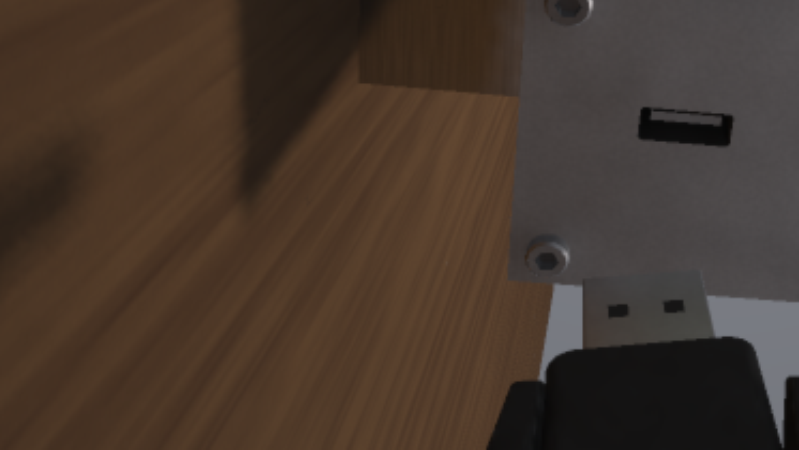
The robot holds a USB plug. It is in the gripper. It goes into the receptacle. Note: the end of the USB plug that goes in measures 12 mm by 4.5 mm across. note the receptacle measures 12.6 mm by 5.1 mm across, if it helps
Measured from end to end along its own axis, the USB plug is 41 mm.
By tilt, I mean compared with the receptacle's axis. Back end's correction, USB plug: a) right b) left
b

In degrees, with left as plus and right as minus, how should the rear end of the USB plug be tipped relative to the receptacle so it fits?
+5°

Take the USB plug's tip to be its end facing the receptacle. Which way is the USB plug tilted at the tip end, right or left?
Left

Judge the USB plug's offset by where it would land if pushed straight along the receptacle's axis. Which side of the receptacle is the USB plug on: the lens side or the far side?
the lens side

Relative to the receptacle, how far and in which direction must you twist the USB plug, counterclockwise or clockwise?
Twist it 6° clockwise.

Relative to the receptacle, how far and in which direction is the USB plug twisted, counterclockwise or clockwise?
It's twisted 6° counterclockwise.

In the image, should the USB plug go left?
No

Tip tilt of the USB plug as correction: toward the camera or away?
As correction, the tip should be tilted 8° toward the camera.

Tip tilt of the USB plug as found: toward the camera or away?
As found, the tip is tilted 8° away from the camera.
